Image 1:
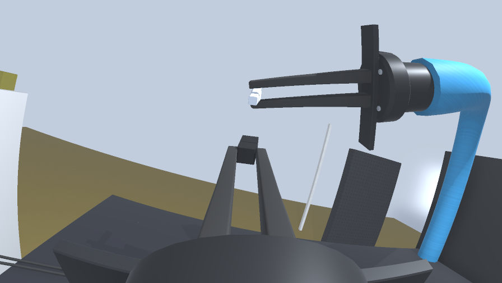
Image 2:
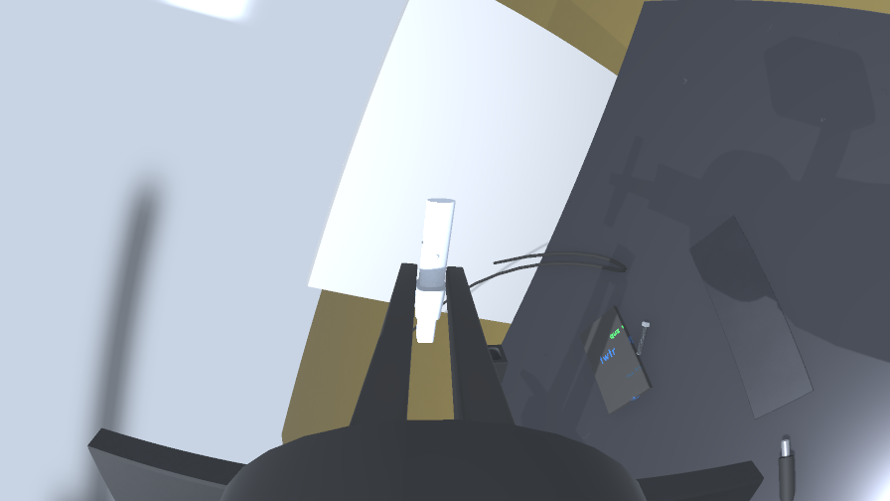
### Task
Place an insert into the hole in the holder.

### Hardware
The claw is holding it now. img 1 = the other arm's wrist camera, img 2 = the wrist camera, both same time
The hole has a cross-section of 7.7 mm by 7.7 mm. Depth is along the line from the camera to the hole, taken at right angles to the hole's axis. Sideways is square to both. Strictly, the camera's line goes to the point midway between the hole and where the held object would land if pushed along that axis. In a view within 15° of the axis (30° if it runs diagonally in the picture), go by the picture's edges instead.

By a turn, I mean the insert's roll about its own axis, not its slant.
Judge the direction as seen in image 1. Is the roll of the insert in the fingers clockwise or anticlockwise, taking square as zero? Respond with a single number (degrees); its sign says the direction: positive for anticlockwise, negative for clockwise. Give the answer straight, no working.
-10

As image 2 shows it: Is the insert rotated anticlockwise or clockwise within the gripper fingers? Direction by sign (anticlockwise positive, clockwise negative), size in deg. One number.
10
